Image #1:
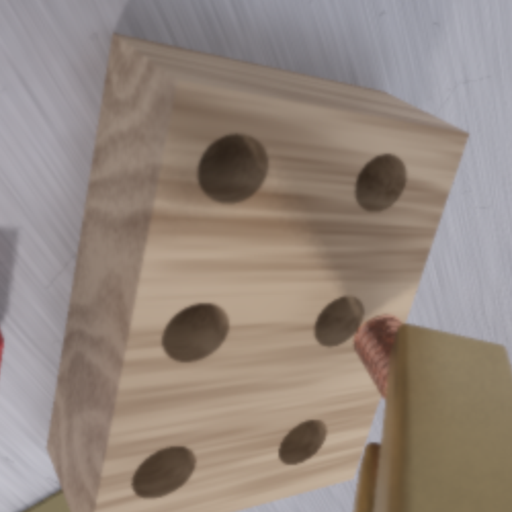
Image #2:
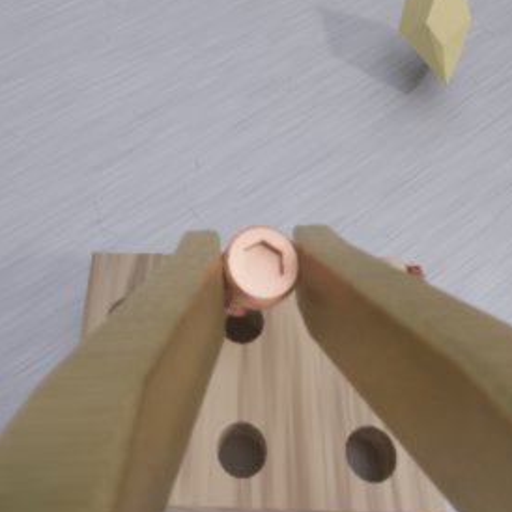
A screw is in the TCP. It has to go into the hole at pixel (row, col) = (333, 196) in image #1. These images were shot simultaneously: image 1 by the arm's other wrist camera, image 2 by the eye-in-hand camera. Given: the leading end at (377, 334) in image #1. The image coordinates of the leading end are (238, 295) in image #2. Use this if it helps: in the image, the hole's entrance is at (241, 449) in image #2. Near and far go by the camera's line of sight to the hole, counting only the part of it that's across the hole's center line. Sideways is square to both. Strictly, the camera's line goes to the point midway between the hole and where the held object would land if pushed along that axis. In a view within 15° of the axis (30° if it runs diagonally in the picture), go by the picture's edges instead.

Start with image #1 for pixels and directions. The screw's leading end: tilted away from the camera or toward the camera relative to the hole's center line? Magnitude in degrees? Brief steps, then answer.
If it were straight, the screw would be seen about 50° from end-on
It's seen about 50° from end-on
Its rear end leans 50 - 50 = 0°
Answer: 0 degrees

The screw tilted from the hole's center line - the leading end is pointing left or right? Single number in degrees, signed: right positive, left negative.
12

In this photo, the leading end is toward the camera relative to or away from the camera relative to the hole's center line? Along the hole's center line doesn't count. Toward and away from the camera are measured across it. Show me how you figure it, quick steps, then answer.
Leading end at (377, 334), hole at (196, 333)
Gap along the axis ≈ 7.6 mm
Pushed straight in, it lands at (358, 316)
Its miss has a component of 95.4 px away from the camera
Scale that way ≈ 3.52 px/mm
Offset = 95.4 / 3.52 = 27.1 mm
Answer: away
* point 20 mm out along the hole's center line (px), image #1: (243, 394)
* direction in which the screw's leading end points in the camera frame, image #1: [-0.46, -0.56, 0.68]
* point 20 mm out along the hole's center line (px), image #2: (242, 436)
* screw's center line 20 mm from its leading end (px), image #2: (251, 278)
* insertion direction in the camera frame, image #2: [0.03, 0.60, 0.80]
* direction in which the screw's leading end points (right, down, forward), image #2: [-0.12, 0.48, 0.87]
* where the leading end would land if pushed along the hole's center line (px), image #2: (238, 304)
